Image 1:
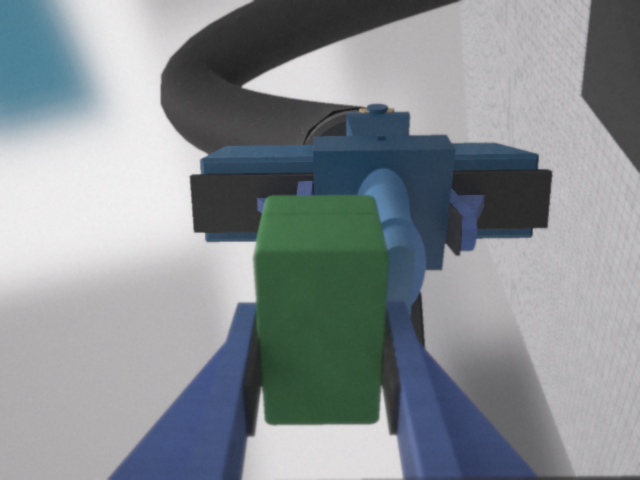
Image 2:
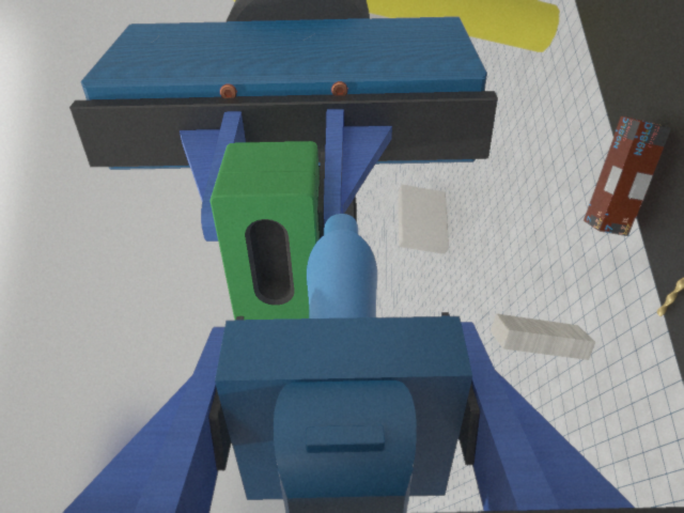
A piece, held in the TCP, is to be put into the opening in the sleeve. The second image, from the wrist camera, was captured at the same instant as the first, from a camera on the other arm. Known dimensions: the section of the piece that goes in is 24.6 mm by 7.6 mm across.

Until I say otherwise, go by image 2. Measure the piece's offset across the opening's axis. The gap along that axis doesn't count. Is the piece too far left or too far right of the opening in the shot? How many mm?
Right, 16.6 mm
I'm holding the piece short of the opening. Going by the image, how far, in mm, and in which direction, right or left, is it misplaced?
16.6 mm, right
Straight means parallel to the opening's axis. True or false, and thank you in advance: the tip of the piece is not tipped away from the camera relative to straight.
True
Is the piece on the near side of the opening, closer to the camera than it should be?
Yes
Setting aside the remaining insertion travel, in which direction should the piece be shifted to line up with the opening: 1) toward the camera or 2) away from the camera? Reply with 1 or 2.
2
